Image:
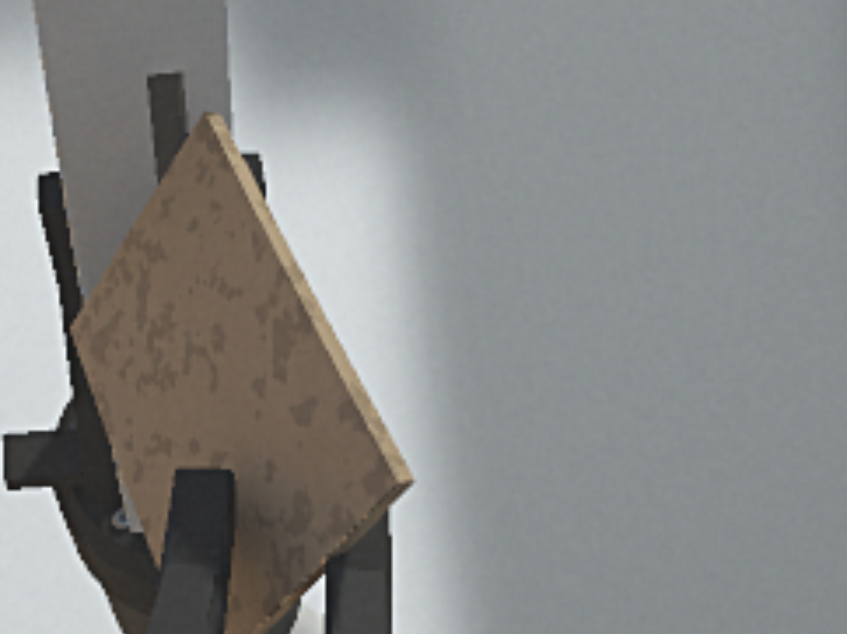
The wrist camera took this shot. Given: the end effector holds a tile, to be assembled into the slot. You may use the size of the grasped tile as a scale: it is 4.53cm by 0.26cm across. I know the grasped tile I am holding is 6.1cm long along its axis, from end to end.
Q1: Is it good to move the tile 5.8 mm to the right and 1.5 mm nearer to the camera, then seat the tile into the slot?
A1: No. Swing the tile's back end 13 degrees to the left and 6 degrees nearer to the camera, pivoting on its leading end. Roll it 31 degrees anticlockwise, as seen from its back end. Then make that move, and push it straight in.

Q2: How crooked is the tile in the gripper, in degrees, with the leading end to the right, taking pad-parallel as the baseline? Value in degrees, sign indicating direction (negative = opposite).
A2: -25

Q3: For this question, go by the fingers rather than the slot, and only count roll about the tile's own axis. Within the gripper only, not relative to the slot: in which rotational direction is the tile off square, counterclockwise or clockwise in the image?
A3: Clockwise

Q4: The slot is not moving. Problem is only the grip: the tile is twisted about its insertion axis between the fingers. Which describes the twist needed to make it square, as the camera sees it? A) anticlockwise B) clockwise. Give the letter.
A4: A

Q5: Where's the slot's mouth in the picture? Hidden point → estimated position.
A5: (177, 206)

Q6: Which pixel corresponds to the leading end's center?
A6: (139, 227)

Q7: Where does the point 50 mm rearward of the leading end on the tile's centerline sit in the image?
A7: (265, 518)

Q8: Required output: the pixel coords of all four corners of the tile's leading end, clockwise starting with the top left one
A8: (204, 109), (219, 112), (84, 328), (69, 327)

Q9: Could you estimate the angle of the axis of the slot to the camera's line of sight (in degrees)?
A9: 42 degrees

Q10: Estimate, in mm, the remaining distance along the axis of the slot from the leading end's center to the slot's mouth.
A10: 2.0 mm

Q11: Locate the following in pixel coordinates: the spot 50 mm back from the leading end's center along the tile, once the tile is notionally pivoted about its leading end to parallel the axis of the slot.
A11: (169, 515)

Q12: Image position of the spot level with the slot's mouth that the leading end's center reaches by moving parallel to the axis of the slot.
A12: (138, 218)

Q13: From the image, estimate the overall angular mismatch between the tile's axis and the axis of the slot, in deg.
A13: 14 degrees
